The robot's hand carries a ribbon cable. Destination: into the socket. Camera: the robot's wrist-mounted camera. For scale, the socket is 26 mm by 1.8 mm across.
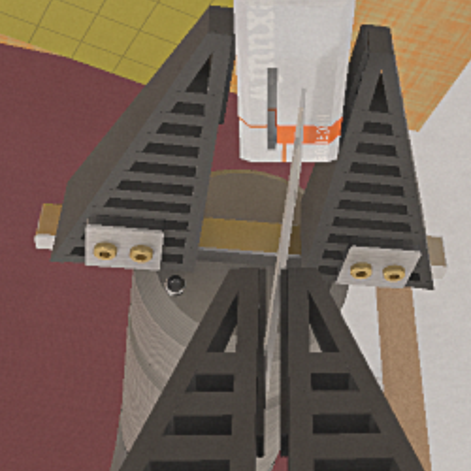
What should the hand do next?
Tilt the ribbon cable's back end 8° right and 3° closer to the camera, pivoting on its tip. Shift the ribbon cable 5.5 mm left. Then slide it straight in.
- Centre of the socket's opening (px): [272, 112]
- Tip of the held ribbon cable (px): [301, 126]
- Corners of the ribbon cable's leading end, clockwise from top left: [301, 89], [305, 89], [301, 158], [298, 158]
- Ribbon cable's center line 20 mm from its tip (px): [287, 225]
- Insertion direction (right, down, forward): [-0.02, -0.76, 0.65]
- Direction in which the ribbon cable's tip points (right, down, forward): [0.12, -0.79, 0.61]
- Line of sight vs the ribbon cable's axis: 58°
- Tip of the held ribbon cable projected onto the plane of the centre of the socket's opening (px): [301, 112]
